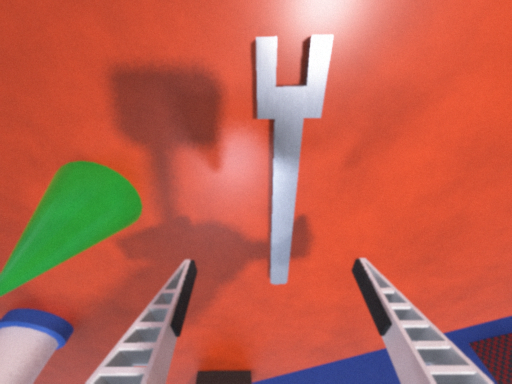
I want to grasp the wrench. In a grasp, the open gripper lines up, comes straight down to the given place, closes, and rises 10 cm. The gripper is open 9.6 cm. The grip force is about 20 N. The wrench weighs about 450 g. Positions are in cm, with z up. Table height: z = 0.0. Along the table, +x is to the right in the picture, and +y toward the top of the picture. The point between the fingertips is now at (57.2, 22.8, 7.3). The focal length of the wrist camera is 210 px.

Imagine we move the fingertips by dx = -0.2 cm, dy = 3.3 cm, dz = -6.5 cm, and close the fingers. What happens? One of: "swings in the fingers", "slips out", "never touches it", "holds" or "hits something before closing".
holds

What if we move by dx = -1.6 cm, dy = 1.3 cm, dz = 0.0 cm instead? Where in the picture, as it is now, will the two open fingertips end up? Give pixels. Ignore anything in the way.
(165, 251) and (331, 249)

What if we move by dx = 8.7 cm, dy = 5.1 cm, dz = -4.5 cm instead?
(332, 157) and (478, 155)
